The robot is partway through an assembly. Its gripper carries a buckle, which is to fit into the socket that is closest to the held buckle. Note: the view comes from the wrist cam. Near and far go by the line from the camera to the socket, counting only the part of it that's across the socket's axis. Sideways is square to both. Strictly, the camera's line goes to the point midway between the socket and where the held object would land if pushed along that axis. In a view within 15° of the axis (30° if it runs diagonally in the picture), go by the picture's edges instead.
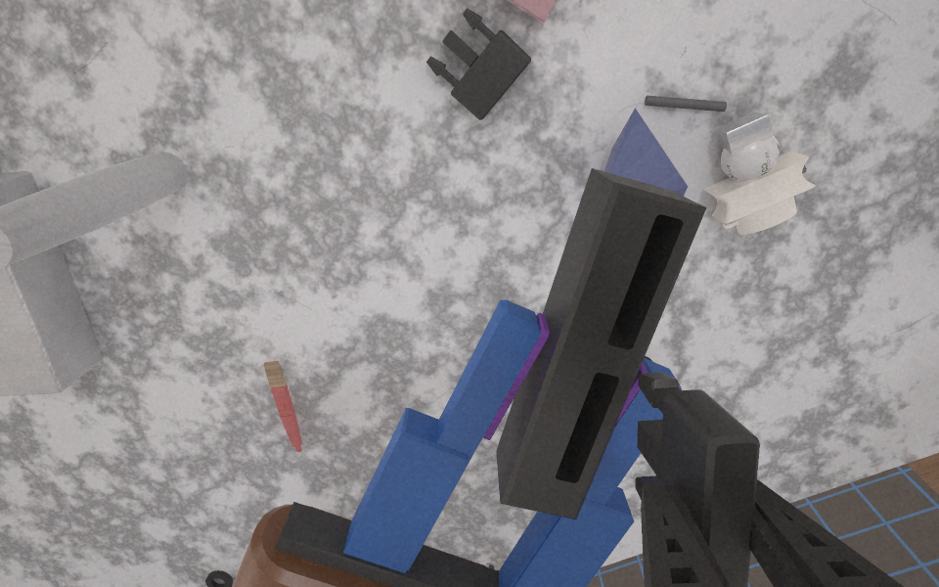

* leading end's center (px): [649, 432]
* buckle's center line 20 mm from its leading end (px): [685, 478]
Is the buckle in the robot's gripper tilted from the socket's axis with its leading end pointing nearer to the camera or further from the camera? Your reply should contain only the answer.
further
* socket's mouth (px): [586, 430]
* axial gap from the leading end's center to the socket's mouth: 12.9 mm
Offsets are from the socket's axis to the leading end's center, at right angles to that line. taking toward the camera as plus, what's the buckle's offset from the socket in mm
+2.4 mm
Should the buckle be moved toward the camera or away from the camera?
away from the camera
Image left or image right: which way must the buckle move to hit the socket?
Image left
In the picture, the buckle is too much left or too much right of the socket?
Too much right
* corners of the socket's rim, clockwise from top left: [596, 371], [620, 377], [577, 484], [554, 478]
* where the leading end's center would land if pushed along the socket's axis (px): [633, 403]
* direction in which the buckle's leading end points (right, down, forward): [-0.05, -0.23, 0.97]
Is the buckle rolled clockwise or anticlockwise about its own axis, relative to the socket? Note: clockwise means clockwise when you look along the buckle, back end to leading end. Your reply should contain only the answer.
anticlockwise
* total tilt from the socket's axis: 7 deg
